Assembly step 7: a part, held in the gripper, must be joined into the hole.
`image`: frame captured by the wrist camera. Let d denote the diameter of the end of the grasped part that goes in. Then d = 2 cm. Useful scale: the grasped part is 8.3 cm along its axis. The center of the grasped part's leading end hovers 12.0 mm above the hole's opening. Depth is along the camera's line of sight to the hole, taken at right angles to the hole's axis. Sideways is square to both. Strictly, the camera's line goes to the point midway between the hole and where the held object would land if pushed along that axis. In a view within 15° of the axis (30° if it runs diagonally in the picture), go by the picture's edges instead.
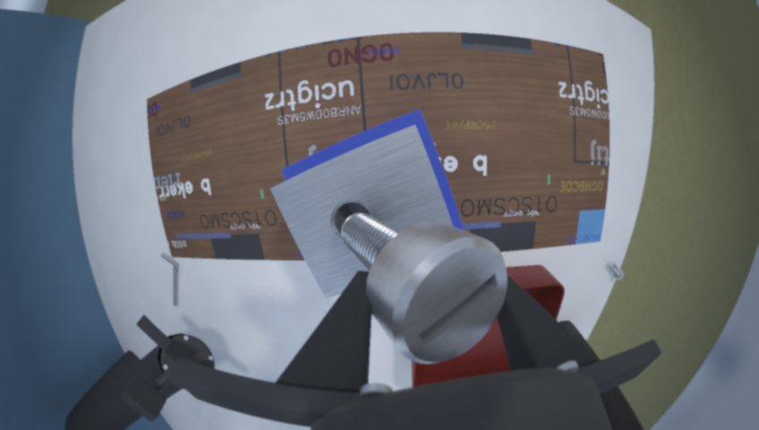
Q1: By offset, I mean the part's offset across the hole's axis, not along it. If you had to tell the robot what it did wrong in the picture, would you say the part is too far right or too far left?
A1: I'd say it's too far right.
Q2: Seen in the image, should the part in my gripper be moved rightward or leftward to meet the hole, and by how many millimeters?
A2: Leftward, 5.4 mm
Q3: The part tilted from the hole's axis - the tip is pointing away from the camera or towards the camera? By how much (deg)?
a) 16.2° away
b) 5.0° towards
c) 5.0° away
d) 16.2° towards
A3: a
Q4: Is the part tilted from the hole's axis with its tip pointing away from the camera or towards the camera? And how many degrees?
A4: Away, 16.2°
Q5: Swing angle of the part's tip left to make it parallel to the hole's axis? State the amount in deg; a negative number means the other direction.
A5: -22.0
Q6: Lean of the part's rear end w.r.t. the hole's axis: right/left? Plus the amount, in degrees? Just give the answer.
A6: Right, 22.0°
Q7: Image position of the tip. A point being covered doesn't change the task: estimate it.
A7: (358, 231)
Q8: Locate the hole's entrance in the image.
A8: (352, 221)
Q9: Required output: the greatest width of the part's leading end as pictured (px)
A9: 35 px
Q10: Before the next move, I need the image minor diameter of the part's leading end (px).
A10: 32 px
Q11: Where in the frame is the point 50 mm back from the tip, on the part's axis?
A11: (403, 265)
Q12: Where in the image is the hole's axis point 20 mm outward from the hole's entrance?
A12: (345, 233)
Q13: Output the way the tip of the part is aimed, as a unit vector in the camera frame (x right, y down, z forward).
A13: [-0.38, -0.19, 0.90]
